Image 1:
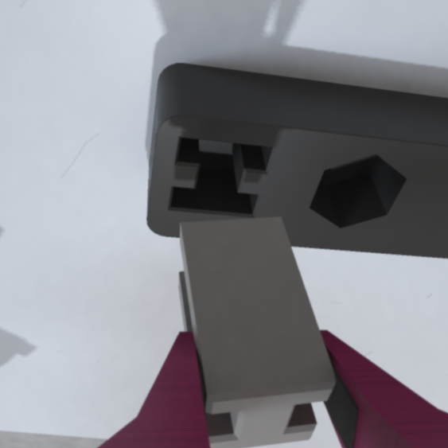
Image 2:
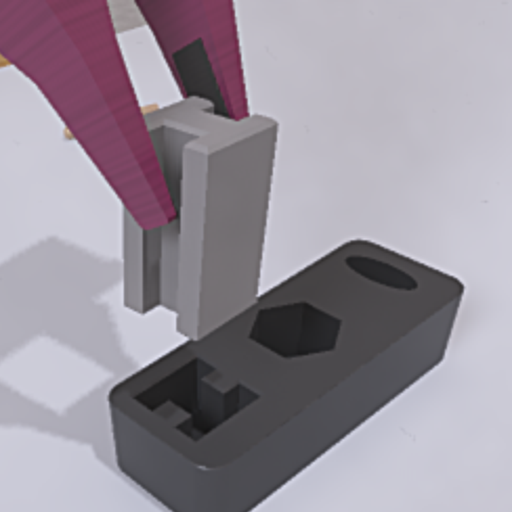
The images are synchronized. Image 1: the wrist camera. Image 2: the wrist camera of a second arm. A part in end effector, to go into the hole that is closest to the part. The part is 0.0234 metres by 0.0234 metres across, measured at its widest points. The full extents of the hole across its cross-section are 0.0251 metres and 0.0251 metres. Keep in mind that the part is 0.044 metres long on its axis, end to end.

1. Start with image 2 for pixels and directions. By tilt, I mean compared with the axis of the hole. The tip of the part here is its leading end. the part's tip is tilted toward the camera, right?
yes

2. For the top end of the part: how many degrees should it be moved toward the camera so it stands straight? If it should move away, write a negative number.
+4°

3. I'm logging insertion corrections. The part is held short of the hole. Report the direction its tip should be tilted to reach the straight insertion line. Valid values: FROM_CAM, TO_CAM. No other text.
FROM_CAM

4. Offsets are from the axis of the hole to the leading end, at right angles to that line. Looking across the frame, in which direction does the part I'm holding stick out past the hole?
To the left.

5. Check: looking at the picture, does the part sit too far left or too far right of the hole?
Too far left

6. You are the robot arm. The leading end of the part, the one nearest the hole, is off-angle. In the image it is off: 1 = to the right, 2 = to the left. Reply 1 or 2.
2

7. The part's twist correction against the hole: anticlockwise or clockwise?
The twist correction is clockwise.

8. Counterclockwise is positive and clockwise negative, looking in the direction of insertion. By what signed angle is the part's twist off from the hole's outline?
+6°

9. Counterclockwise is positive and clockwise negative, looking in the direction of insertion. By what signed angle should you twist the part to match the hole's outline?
-6°
